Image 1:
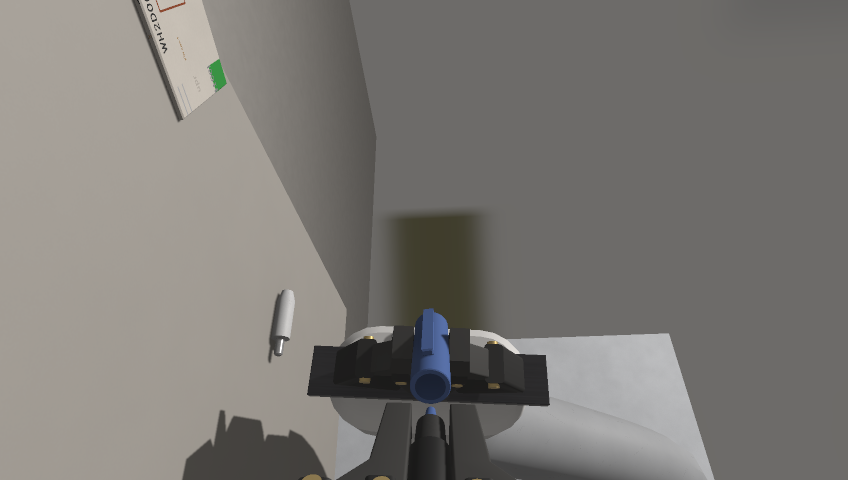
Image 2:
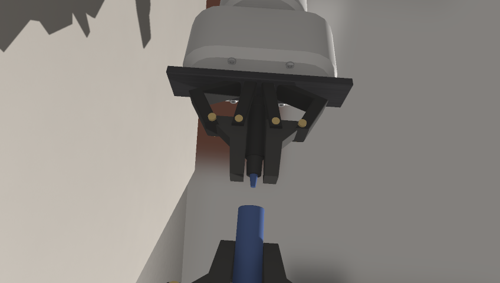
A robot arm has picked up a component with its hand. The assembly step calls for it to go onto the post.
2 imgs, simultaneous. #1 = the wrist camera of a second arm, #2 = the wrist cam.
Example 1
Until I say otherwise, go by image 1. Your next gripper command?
It's lined up and straight, so slide it straight on.

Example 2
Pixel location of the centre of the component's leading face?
[430, 387]

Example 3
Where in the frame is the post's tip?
[430, 410]

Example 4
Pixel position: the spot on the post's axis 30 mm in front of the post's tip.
[431, 354]

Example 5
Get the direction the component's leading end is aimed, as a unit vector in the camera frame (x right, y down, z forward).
[-0.02, 0.30, -0.95]

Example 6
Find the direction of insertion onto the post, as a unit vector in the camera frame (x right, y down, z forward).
[-0.02, 0.30, -0.95]

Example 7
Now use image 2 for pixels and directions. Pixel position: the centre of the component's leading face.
[251, 208]

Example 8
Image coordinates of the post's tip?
[253, 186]

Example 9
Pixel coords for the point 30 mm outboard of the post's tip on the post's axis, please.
[249, 247]

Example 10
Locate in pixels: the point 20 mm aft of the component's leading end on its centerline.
[248, 251]

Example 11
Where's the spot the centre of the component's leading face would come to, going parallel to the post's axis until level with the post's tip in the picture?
[252, 186]

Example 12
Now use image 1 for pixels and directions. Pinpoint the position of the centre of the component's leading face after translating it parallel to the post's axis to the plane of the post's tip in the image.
[429, 410]

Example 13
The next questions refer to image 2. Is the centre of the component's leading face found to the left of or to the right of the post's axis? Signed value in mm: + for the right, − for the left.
0
